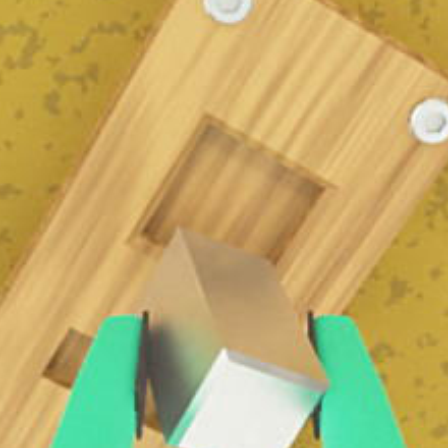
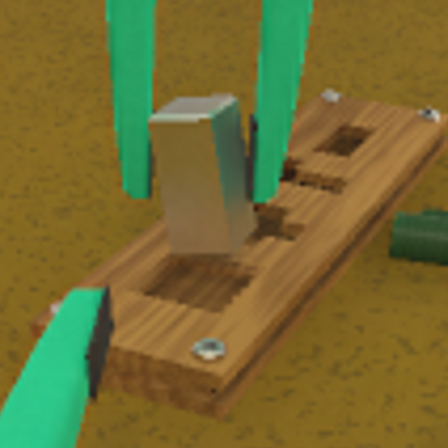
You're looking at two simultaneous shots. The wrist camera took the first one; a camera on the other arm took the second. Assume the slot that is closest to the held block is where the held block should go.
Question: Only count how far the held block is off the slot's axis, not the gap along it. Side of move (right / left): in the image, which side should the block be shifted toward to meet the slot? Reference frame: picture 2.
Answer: Left

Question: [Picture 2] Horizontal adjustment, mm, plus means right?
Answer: -4.2 mm

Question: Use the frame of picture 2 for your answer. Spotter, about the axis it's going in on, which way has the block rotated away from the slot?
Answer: Counterclockwise

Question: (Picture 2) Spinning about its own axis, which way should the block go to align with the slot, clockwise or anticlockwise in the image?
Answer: It should go clockwise.

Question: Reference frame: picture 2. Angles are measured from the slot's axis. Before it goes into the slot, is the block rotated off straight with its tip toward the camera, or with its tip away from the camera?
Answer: It's rotated with its tip toward the camera.

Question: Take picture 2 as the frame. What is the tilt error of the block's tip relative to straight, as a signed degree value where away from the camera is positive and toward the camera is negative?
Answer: -5°

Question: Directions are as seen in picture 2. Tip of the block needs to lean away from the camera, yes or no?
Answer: Yes

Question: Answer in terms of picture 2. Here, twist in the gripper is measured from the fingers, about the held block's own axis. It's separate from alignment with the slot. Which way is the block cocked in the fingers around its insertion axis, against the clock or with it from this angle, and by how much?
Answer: With the clock, 29°

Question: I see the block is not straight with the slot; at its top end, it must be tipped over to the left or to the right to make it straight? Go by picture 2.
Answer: It must be tipped to the right.

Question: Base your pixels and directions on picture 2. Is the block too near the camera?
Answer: No

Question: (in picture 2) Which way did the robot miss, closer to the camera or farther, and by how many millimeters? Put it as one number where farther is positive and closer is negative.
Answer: +8.7 mm

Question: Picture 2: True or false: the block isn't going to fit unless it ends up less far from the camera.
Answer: True
